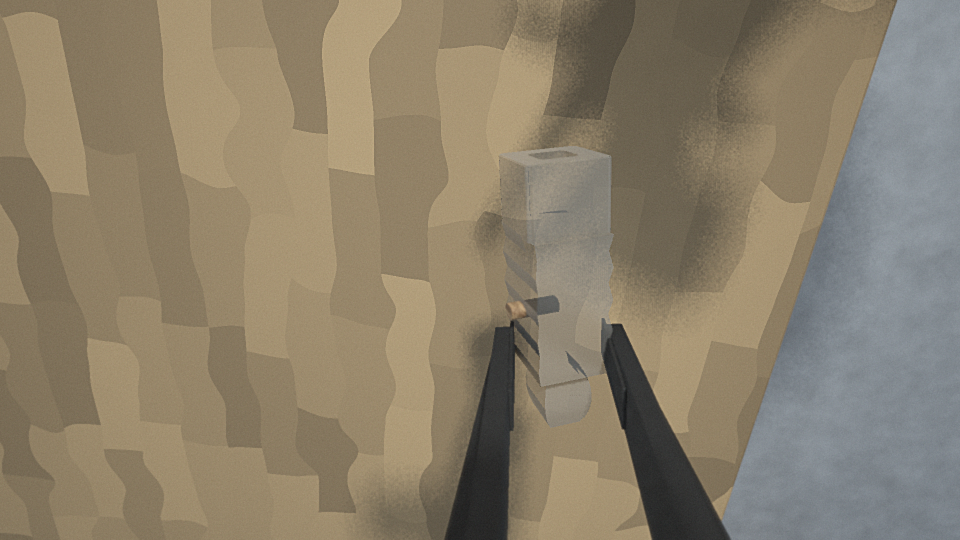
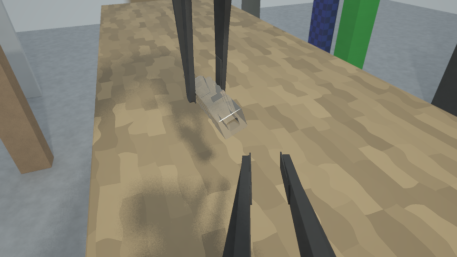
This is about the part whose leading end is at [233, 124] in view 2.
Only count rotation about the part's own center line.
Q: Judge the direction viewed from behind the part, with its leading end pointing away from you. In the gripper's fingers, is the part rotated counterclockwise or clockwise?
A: Clockwise
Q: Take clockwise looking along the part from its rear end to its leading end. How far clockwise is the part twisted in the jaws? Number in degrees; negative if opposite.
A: 20
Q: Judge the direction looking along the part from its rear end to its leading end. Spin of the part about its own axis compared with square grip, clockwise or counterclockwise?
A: Clockwise
